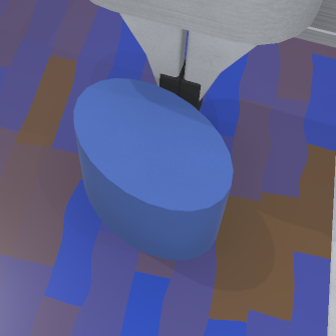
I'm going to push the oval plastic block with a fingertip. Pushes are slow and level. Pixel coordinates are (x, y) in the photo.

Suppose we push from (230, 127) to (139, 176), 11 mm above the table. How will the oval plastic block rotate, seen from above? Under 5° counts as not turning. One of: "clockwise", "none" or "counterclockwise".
counterclockwise

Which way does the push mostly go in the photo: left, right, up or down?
left
